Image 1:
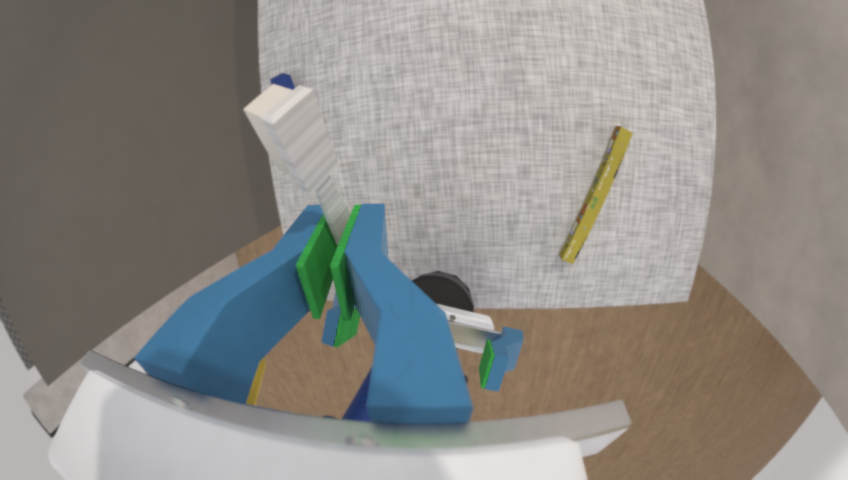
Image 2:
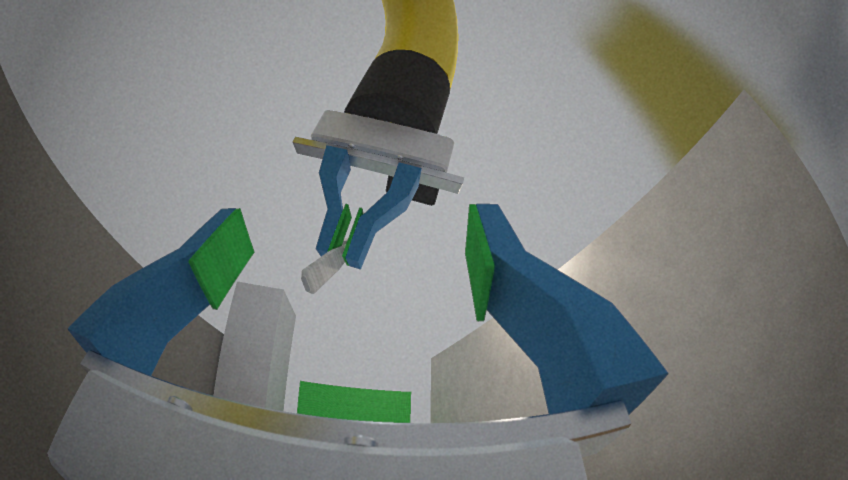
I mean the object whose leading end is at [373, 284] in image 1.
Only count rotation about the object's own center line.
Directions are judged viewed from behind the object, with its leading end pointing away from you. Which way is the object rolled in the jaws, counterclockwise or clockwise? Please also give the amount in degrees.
32 degrees clockwise
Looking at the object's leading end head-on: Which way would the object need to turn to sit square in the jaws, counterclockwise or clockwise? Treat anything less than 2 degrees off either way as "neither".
clockwise
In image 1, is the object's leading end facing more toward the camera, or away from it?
away
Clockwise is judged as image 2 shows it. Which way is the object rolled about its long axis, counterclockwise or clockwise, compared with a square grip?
counterclockwise
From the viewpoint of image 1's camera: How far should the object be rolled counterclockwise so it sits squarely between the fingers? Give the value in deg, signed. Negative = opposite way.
32
